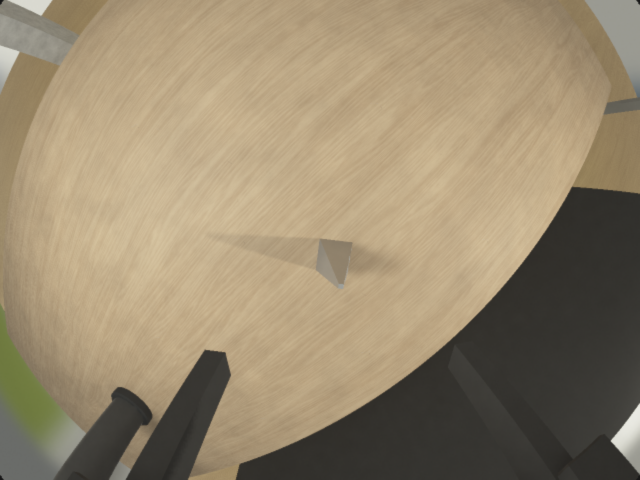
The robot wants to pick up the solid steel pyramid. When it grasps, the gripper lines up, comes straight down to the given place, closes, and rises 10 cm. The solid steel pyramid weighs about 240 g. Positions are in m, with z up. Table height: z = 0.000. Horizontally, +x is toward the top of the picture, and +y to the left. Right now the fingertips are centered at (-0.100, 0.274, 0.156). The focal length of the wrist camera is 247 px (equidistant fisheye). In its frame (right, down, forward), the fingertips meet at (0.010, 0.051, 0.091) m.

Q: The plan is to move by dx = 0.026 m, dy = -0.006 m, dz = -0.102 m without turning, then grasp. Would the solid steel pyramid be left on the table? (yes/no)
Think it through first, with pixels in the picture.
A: Open fingertips: (276, 247) and (400, 246)
Their height above the table: 0.054 m
Way in: clear.
Between the pads: nothing. They close 0.009 m to the side of it.
Answer: yes

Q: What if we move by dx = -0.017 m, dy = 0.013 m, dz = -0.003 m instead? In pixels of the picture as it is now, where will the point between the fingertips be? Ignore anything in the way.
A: (313, 389)

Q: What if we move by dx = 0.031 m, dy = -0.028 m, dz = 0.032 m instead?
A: (464, 342)

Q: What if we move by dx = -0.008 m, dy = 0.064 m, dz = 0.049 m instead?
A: (150, 453)

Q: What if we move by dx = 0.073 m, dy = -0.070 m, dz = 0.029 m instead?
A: (571, 194)
